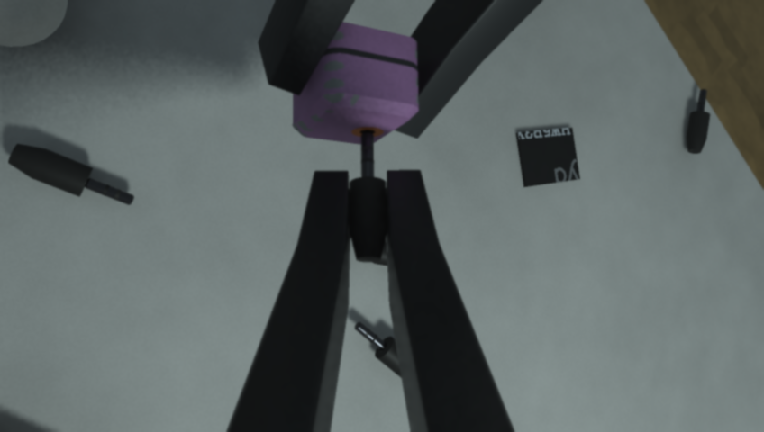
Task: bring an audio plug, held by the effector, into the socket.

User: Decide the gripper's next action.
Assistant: Tilt the audio plug's rear end 6° to the far side, pivoting on its leading end. Then guide it straight in.
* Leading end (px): (367, 134)
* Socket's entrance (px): (367, 132)
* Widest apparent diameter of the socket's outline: 16 px
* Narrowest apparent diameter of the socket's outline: 5 px
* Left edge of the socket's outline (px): (359, 132)
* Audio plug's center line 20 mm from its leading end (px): (367, 204)
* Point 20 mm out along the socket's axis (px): (368, 204)
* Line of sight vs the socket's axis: 71°
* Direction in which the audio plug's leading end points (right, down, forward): [-0.02, -0.96, 0.29]
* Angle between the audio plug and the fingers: 34°

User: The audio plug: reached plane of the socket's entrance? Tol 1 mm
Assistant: Yes
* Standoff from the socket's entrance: 0.6 mm
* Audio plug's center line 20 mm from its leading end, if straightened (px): (368, 206)
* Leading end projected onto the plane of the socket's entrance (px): (367, 131)
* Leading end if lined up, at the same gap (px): (367, 134)
